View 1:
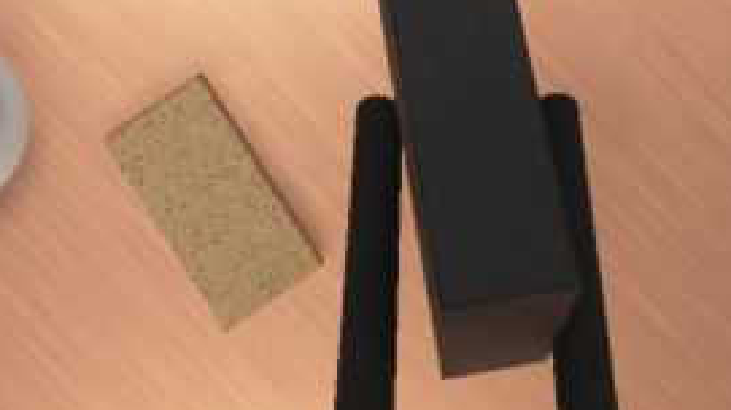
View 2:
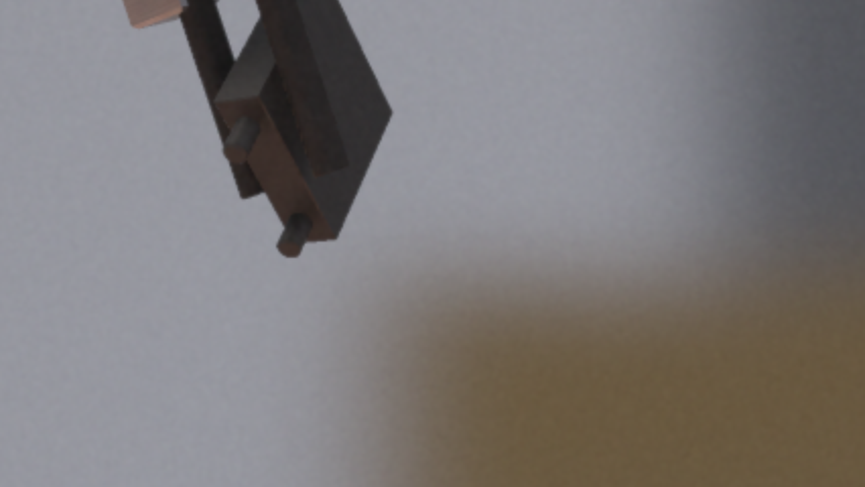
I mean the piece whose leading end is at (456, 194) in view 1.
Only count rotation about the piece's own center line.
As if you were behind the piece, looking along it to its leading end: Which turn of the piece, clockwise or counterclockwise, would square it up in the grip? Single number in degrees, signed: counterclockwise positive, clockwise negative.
-9

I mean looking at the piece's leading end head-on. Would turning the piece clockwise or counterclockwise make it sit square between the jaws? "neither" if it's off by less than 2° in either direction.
Counterclockwise

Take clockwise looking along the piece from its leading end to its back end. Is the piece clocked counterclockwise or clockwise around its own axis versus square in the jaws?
Clockwise

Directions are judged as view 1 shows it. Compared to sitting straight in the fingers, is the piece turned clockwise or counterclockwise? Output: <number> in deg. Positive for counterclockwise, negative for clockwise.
9

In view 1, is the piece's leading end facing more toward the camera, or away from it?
Away
